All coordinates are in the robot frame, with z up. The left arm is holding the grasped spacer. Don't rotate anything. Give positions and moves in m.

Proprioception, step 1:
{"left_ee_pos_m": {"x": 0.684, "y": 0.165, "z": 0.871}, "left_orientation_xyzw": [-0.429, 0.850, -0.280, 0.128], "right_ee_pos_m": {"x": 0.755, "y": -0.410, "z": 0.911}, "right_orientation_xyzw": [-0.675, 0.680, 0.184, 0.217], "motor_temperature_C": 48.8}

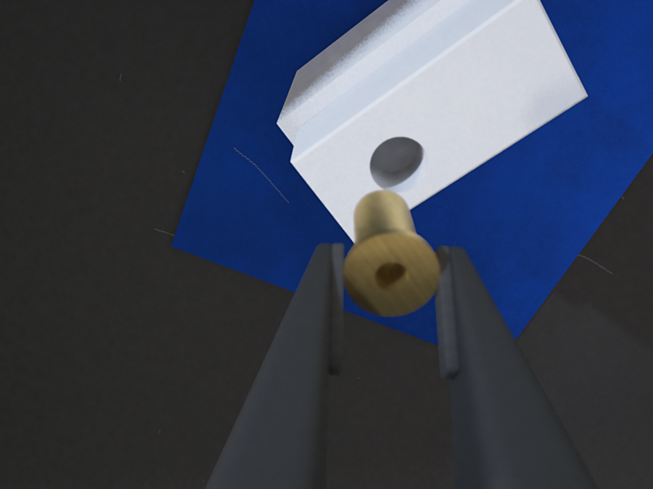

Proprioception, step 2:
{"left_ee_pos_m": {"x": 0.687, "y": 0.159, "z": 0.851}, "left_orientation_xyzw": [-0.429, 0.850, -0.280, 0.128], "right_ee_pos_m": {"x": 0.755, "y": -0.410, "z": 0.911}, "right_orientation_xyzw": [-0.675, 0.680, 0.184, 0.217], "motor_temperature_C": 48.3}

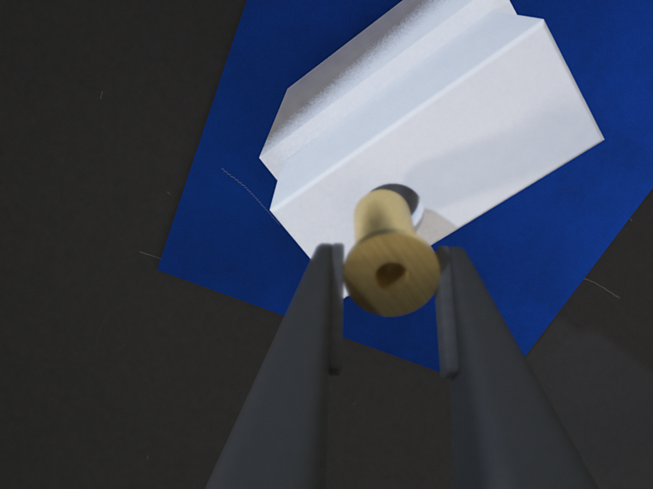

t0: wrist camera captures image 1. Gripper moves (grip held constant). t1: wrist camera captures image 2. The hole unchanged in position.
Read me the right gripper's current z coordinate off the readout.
0.911 m

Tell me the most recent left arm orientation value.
[-0.429, 0.850, -0.280, 0.128]
